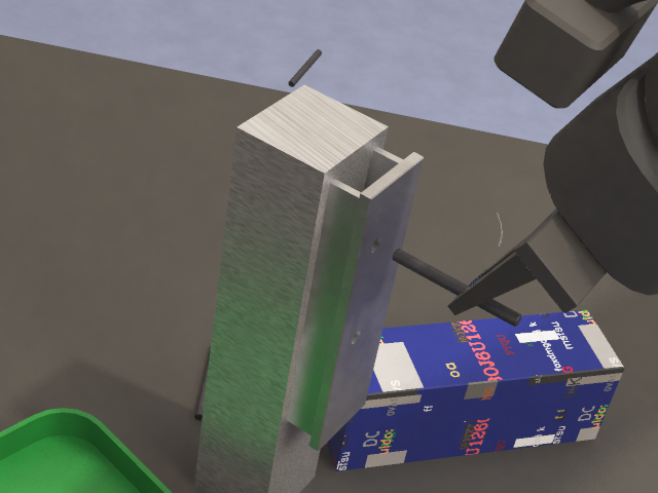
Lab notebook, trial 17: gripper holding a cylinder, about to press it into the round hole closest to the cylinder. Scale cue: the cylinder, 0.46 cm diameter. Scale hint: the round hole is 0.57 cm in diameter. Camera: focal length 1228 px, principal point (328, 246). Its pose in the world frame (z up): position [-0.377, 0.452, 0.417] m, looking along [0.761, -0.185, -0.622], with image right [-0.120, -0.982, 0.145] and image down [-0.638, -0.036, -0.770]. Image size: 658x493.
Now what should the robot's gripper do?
It's lined up and straight, so push it straight in.
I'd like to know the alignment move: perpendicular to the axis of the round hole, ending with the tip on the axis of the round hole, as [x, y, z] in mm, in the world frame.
[-0.2, 0.2, -0.1]
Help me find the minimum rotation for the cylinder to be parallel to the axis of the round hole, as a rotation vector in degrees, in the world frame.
[0, 0, 0]
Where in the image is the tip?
(395, 254)
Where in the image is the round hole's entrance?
(376, 244)
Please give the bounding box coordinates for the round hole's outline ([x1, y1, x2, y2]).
[371, 237, 380, 251]
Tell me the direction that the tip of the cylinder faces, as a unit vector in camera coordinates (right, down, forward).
[-0.81, -0.45, 0.37]
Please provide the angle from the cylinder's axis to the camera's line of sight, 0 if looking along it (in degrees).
71°
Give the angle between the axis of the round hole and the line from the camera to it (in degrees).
70°
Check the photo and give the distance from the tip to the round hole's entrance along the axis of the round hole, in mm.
8 mm
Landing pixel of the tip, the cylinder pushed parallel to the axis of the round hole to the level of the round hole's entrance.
(376, 244)
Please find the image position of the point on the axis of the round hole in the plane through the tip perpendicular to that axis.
(394, 254)
